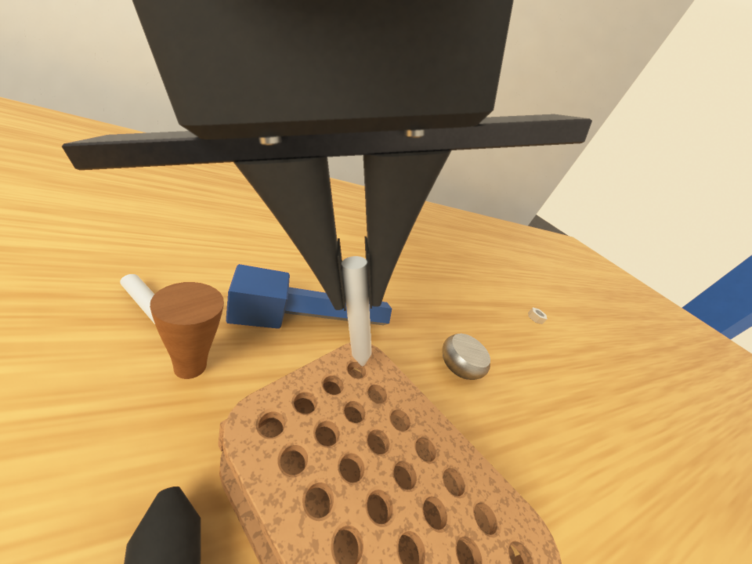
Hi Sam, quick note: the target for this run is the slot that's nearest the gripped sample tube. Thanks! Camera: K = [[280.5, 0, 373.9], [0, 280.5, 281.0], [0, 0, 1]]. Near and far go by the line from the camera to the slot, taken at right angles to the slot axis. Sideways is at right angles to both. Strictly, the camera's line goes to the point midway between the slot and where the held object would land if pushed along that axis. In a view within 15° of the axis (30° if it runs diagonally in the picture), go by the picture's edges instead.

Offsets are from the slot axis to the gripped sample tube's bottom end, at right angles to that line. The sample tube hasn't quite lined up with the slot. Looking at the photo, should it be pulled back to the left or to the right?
It should be pulled back to the left.
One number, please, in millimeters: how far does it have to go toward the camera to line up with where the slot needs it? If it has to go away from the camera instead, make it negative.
-2.2 mm
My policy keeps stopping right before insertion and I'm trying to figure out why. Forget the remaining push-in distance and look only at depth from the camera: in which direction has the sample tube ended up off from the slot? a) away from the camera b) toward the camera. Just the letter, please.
b
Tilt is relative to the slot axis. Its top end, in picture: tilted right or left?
left
